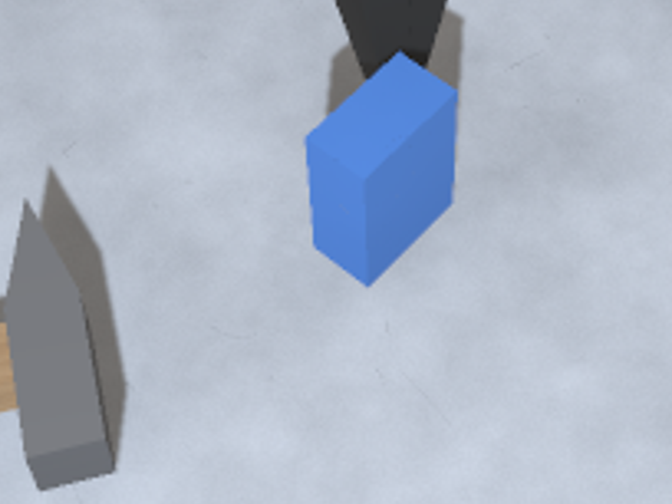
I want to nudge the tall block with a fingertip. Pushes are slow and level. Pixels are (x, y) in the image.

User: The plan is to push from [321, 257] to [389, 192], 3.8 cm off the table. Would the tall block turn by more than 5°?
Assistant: Yes
